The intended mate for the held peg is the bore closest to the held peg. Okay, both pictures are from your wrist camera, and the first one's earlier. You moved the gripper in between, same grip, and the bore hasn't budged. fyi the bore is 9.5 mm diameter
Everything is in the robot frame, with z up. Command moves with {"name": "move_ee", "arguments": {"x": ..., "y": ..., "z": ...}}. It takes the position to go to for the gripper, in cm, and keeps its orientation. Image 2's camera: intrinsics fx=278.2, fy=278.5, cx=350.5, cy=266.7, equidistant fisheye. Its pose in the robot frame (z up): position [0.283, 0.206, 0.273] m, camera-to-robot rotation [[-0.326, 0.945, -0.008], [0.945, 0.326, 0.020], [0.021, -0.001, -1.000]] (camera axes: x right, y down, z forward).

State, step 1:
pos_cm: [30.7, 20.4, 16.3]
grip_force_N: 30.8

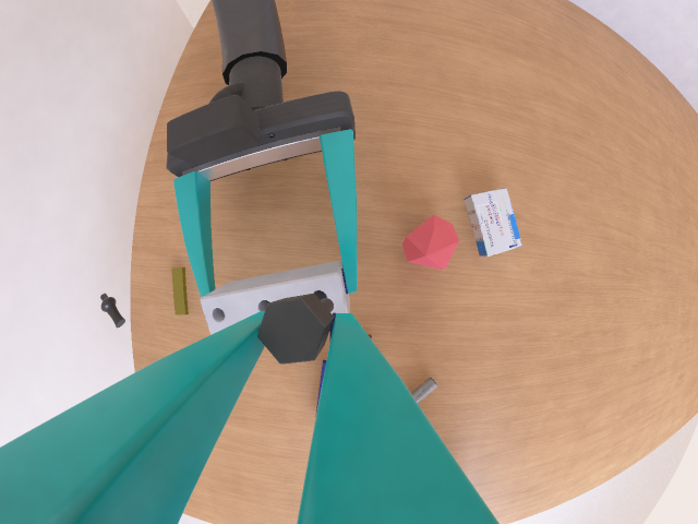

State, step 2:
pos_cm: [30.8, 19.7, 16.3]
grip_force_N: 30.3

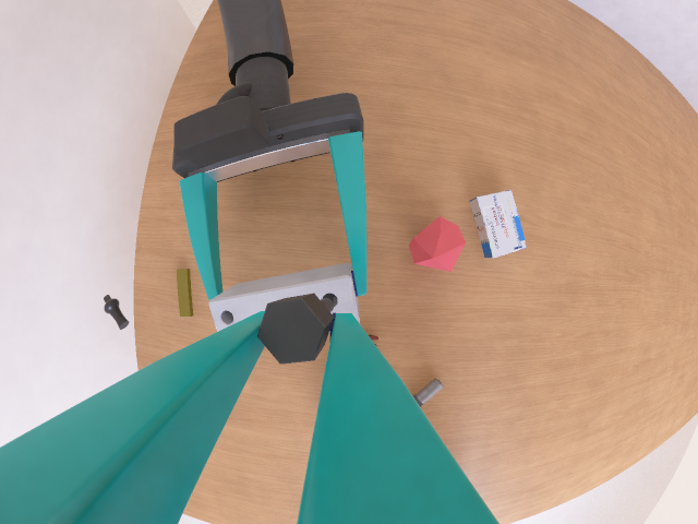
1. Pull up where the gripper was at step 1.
[30.7, 20.4, 16.3]
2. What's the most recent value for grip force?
30.3 N
